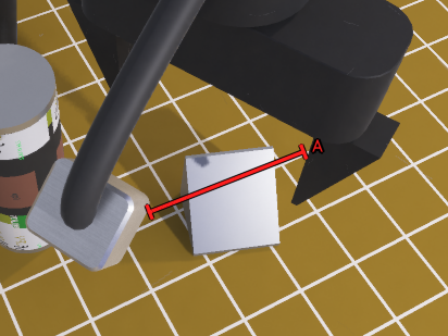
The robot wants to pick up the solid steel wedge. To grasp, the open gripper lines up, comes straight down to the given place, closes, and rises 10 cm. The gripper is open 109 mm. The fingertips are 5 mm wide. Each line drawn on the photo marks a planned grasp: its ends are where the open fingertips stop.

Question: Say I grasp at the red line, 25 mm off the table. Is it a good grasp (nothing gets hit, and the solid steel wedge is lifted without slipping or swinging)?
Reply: Yes.
